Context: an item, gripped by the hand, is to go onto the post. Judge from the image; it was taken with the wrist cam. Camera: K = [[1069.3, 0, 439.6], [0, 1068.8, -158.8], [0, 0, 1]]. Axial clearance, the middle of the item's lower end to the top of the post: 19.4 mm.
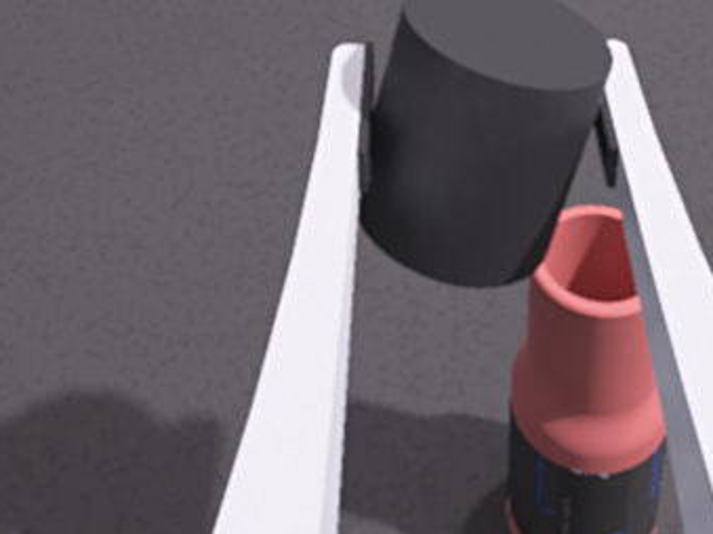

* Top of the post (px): (599, 256)
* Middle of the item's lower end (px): (450, 215)
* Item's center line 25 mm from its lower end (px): (506, 35)
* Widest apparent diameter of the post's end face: 142 px
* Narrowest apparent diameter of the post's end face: 107 px
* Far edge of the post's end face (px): (598, 204)
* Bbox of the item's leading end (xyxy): [350, 152, 548, 290]
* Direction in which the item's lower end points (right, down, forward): [-0.25, 0.92, 0.30]
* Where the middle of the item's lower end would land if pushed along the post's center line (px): (451, 328)
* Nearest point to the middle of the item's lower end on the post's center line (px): (608, 147)
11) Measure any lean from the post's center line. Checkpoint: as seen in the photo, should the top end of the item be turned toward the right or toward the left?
left
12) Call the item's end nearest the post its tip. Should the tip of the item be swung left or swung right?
It should be swung right.
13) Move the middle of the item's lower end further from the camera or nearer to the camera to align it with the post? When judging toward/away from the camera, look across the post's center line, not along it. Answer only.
Further
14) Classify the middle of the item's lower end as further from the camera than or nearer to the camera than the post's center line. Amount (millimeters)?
Nearer, 14 mm
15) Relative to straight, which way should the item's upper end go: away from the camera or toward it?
Its upper end should go toward the camera.
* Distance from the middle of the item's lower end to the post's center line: 24 mm
